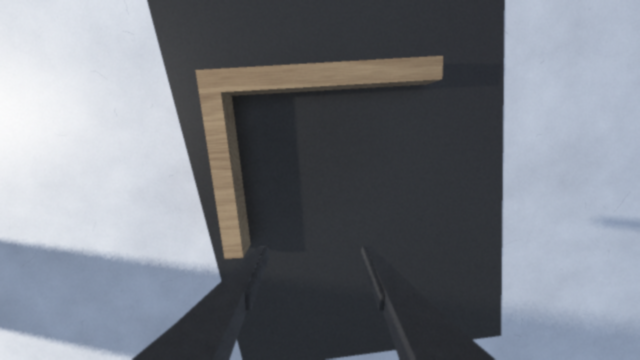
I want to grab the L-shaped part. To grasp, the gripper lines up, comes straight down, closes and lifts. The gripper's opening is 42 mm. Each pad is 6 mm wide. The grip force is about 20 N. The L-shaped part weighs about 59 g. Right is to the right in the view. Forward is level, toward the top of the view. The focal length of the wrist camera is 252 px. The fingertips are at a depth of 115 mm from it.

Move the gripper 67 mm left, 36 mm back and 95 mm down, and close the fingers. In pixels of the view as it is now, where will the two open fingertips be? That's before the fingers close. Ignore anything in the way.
(212, 234) and (262, 235)

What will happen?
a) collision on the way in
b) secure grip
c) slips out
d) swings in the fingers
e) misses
b

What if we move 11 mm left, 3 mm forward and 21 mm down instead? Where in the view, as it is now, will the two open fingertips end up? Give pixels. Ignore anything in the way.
(256, 226) and (334, 227)

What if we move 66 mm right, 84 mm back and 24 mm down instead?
(388, 354) and (454, 354)
